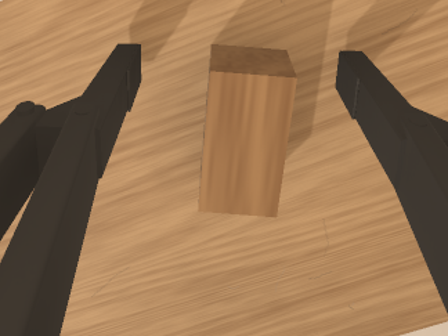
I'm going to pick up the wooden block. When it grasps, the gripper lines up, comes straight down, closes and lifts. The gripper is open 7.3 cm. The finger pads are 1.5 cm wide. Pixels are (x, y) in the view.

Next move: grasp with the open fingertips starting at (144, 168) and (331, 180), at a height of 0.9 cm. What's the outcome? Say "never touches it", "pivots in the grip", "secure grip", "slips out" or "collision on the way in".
secure grip
